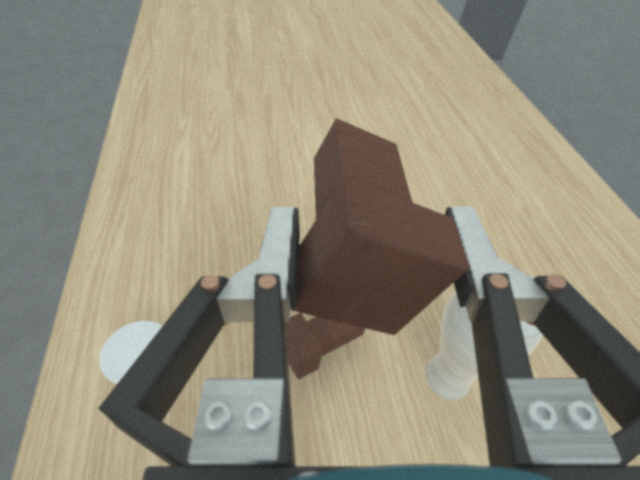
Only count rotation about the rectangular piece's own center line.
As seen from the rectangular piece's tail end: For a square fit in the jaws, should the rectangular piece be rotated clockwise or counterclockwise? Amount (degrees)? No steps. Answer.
27 degrees counterclockwise

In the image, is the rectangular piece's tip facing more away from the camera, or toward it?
Away

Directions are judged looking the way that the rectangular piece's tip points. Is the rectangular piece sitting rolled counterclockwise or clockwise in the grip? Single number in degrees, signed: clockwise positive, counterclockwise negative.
27
